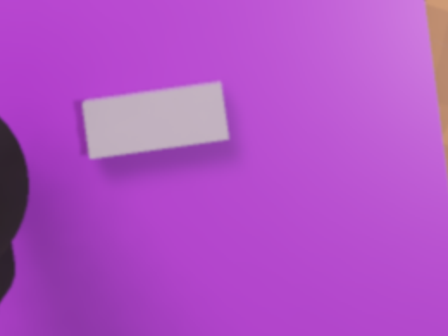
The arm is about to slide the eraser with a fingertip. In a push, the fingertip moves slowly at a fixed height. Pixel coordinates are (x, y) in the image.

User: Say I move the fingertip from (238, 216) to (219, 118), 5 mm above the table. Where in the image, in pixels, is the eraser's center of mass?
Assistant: (156, 119)

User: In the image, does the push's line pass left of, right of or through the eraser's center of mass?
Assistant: Right of it

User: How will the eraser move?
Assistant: It slides, and turns counterclockwise by about 20° (seen from above).
